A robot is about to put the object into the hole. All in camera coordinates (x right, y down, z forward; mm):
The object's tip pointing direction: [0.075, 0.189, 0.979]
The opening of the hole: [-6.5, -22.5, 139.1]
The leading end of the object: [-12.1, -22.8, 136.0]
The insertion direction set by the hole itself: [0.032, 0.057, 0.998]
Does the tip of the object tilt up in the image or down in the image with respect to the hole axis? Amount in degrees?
8 degrees down
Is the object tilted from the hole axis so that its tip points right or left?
right
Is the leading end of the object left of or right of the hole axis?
left
